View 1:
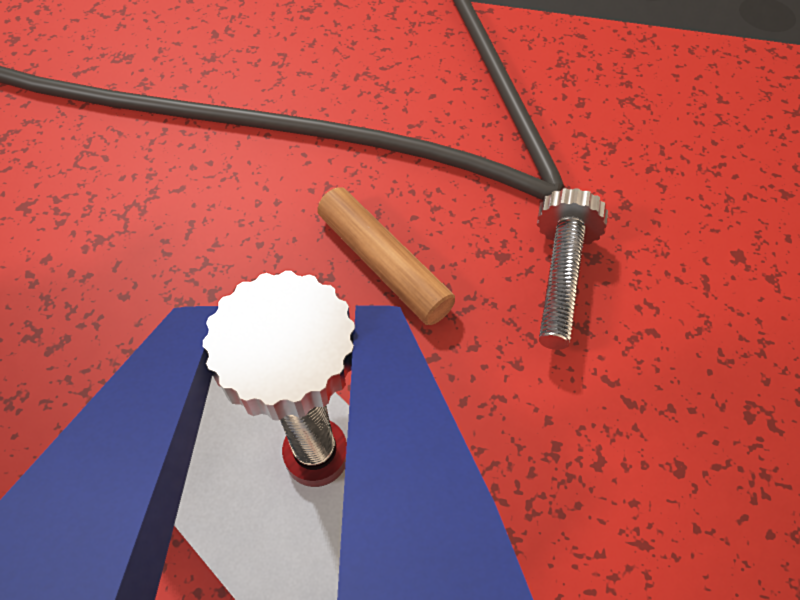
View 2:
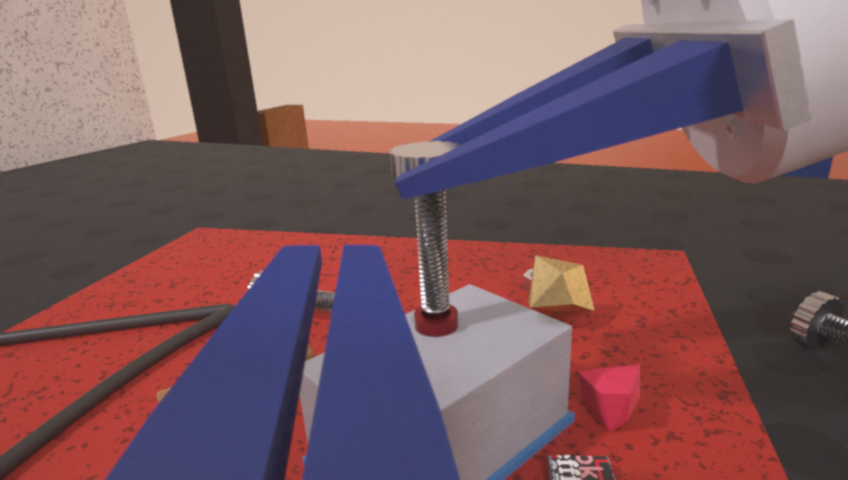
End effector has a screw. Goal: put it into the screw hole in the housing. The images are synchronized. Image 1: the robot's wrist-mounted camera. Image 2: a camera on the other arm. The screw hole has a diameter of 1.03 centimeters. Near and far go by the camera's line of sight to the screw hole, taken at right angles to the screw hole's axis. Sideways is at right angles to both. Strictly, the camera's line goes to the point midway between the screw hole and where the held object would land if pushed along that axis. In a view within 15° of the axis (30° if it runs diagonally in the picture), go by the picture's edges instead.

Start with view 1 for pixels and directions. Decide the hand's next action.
It's lined up and straight, so slide it straight in.
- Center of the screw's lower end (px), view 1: (313, 444)
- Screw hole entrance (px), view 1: (314, 448)
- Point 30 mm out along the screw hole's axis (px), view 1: (299, 399)
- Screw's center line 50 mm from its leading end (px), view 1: (283, 346)
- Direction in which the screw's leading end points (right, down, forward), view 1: [-0.02, 0.52, 0.86]
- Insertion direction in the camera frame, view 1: [-0.02, 0.52, 0.86]
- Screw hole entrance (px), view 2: (435, 312)
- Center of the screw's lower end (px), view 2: (435, 306)
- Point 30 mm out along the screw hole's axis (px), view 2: (431, 231)
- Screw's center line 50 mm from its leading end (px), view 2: (428, 163)
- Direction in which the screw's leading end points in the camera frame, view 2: [0.05, 0.93, 0.36]
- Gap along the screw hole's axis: 2.4 mm
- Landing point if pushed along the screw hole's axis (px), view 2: (435, 312)
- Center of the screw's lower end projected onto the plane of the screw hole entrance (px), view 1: (314, 448)
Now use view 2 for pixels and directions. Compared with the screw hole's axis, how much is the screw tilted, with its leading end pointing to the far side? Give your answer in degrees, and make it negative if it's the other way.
0
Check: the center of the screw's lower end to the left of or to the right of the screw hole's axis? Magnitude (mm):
0.0 mm
